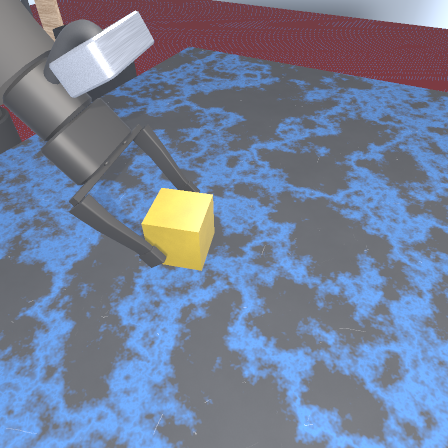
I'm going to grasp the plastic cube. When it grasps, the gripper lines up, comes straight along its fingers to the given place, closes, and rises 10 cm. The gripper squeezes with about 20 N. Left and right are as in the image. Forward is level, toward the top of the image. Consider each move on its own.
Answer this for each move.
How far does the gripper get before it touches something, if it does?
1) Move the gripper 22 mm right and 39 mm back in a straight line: About 24 mm
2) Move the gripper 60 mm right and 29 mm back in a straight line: All the way
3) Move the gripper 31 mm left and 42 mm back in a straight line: About 19 mm
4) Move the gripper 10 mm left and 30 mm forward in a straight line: About 21 mm
